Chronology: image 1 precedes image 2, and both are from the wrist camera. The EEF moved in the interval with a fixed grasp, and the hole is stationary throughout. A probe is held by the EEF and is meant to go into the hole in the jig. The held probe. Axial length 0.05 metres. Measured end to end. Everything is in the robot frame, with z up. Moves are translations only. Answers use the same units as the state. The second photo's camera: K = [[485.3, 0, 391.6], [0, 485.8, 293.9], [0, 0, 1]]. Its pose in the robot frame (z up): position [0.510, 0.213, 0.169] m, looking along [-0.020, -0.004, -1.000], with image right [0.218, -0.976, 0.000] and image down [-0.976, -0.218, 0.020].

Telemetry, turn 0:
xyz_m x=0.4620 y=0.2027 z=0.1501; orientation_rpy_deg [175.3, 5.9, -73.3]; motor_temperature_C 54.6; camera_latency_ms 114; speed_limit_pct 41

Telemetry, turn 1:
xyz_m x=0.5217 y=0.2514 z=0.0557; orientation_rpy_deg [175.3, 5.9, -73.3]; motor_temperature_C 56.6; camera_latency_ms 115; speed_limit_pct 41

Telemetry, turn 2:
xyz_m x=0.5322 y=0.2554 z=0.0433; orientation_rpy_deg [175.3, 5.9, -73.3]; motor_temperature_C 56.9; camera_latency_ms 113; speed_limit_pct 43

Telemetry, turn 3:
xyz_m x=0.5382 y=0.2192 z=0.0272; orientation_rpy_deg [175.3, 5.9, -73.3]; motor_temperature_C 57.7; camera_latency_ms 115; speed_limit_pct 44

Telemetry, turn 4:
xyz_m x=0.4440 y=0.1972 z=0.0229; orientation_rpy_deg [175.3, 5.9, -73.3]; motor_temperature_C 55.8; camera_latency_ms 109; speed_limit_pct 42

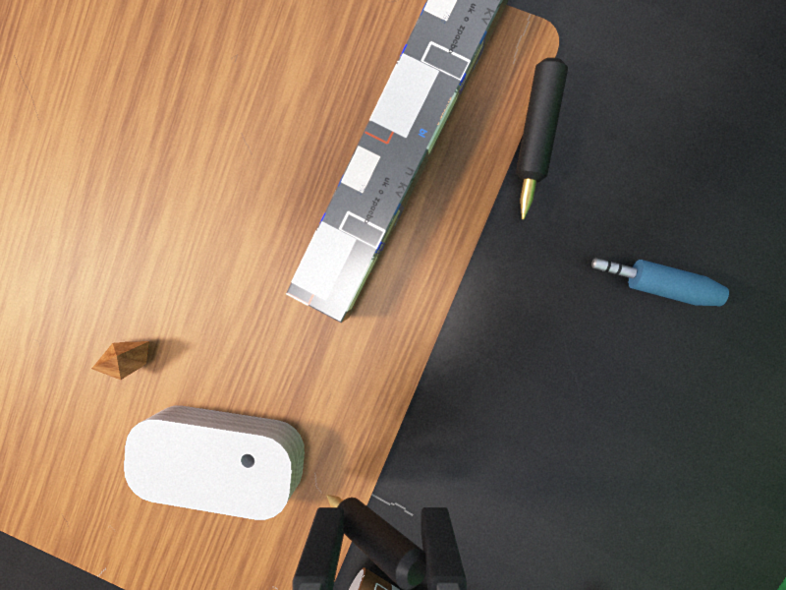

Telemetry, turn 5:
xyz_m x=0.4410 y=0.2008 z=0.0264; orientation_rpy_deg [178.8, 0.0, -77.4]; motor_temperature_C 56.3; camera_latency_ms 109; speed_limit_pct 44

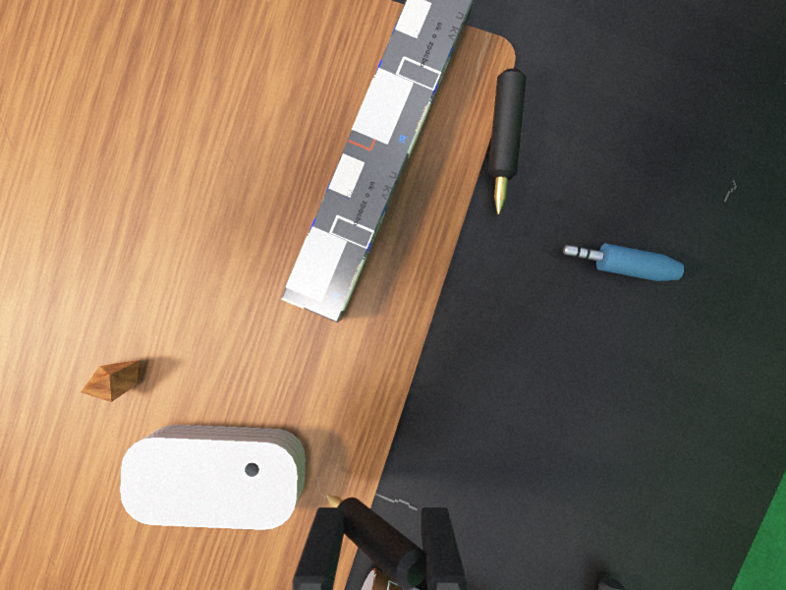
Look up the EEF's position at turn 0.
x=0.4620 y=0.2027 z=0.1501
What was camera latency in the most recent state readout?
109 ms
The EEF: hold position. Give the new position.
x=0.4410 y=0.2008 z=0.0264
